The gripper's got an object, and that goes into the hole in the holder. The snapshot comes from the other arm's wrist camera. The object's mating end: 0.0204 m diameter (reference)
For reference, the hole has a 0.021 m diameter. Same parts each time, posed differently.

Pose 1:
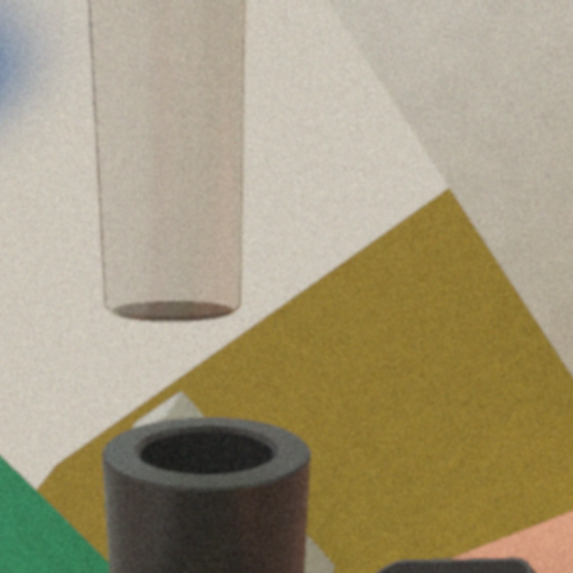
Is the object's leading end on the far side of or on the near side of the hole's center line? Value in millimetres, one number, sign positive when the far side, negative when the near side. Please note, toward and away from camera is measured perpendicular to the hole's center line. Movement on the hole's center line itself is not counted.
2
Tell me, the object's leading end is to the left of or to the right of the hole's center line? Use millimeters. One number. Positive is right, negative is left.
-5
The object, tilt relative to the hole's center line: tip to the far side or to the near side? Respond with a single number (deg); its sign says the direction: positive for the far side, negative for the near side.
-1
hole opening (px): (206, 448)

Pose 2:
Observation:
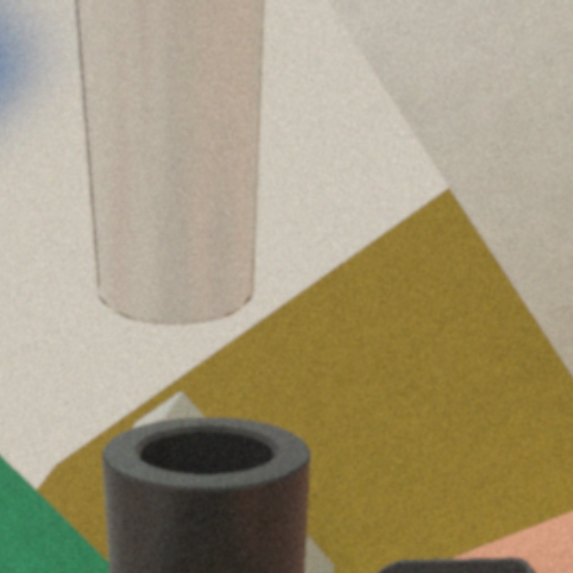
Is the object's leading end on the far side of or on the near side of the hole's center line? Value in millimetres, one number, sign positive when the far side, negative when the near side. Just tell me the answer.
-11
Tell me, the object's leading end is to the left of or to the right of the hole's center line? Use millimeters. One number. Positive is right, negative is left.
-4
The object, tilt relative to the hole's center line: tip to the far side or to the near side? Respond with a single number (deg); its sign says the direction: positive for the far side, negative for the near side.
12
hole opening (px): (206, 448)

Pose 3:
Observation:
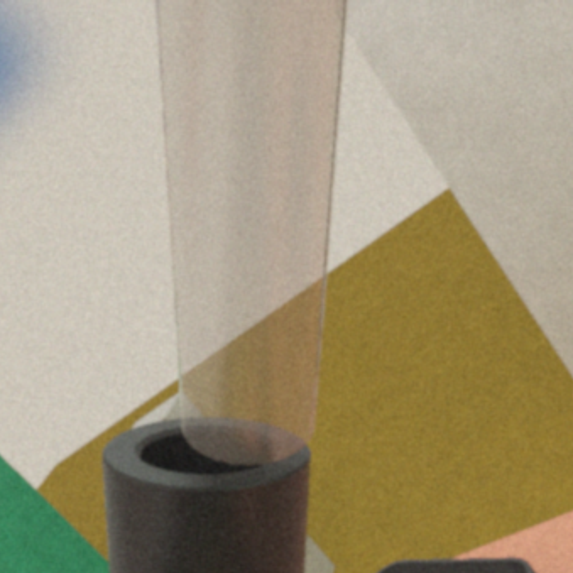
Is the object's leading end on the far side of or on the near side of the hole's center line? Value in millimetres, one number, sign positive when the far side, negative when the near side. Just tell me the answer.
-1
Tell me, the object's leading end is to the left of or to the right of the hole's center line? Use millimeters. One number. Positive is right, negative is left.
6
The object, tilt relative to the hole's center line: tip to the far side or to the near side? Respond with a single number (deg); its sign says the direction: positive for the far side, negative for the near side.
18
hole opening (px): (206, 448)

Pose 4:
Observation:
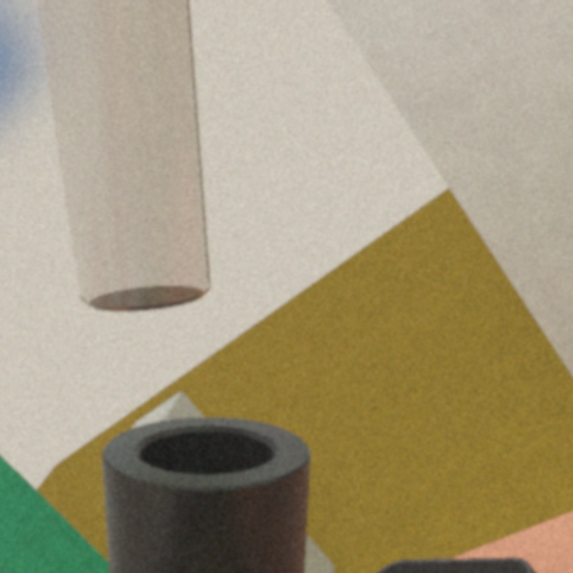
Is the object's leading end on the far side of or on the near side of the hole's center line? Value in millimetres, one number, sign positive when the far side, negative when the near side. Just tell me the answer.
9
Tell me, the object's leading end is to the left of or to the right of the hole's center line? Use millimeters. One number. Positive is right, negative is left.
-9
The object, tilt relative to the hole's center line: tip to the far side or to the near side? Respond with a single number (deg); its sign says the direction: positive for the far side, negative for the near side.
2
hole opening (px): (206, 448)

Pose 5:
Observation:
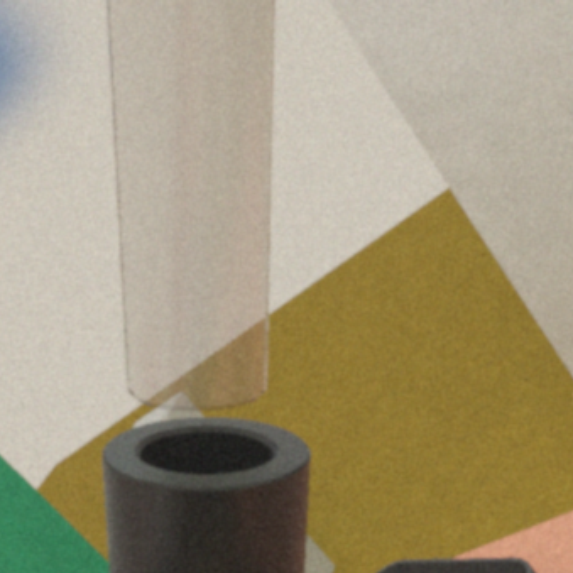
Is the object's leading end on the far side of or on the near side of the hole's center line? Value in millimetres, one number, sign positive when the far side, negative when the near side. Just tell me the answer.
-5
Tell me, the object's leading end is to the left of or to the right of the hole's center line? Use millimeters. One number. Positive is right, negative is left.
-1
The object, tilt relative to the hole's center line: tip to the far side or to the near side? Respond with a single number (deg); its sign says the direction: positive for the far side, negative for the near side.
0
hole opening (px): (206, 448)

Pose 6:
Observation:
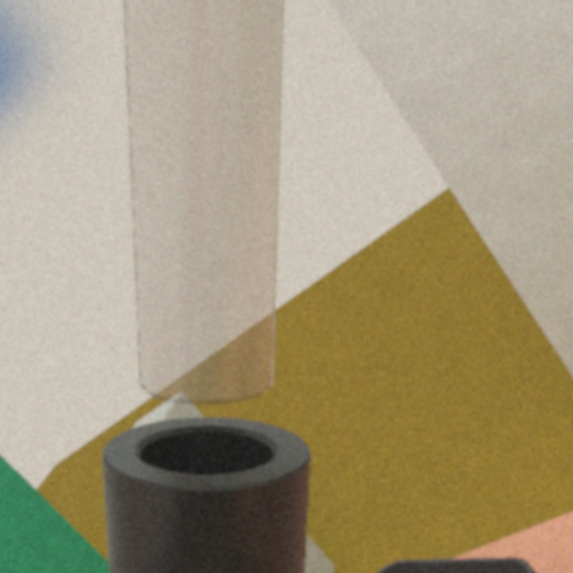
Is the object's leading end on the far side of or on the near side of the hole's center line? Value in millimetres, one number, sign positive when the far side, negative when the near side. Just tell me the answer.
0
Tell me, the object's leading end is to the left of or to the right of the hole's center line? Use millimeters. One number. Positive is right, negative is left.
0
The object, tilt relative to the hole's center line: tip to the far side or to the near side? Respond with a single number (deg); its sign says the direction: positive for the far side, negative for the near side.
0
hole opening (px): (206, 448)
